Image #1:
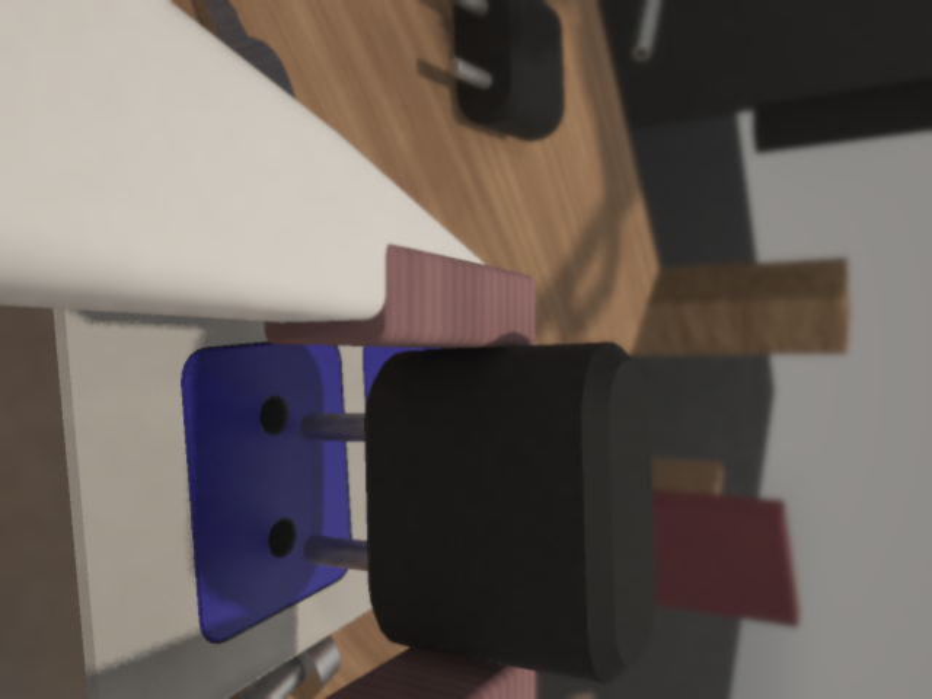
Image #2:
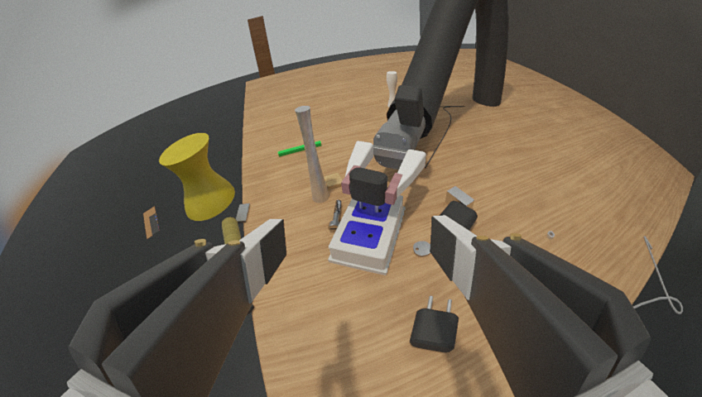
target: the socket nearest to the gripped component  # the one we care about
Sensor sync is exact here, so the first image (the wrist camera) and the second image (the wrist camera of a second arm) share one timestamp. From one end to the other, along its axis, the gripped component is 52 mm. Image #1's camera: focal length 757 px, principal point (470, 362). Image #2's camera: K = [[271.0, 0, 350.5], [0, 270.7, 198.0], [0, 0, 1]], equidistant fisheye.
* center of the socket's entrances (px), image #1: (278, 477)
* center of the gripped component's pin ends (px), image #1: (309, 487)
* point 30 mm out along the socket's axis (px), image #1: (446, 493)
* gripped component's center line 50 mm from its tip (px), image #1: (619, 509)
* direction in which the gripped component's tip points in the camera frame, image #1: [-0.87, 0.03, 0.50]
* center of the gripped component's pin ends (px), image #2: (368, 209)
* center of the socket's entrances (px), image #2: (371, 209)
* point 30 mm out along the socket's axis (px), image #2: (370, 189)
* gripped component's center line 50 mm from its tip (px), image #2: (368, 175)
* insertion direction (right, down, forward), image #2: [0.09, 0.74, 0.67]
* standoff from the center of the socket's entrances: 2.7 mm
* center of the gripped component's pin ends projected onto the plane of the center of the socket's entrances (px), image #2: (368, 211)
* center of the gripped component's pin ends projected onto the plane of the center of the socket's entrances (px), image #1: (296, 486)
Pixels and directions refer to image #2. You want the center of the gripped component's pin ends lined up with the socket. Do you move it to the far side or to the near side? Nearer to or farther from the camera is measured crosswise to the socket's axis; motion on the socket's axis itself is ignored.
far side
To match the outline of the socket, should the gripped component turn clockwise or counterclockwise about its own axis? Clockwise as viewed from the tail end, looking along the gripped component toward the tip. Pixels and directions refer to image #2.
counterclockwise
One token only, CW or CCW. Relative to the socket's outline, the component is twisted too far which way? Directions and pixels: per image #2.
CW
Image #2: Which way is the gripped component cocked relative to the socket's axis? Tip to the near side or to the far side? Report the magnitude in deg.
far side, 0.2°
